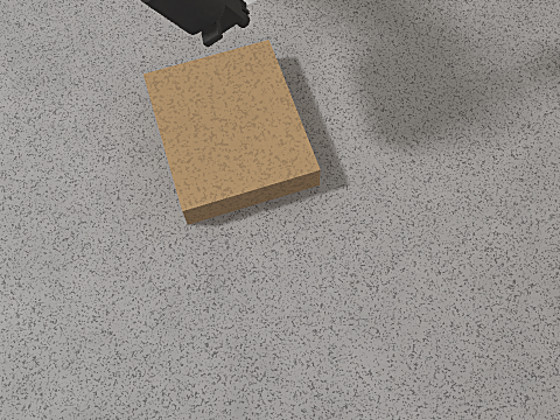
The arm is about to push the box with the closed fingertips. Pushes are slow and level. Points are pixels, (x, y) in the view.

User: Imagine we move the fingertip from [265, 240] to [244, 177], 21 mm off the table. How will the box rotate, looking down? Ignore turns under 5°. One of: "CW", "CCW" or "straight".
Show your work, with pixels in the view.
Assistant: In the view, it goes mostly up.
The center of mass is at [229, 128].
The push's line passes through the center of mass.
Pushing up, through the center of mass, slides it with almost no turn.
Answer: straight
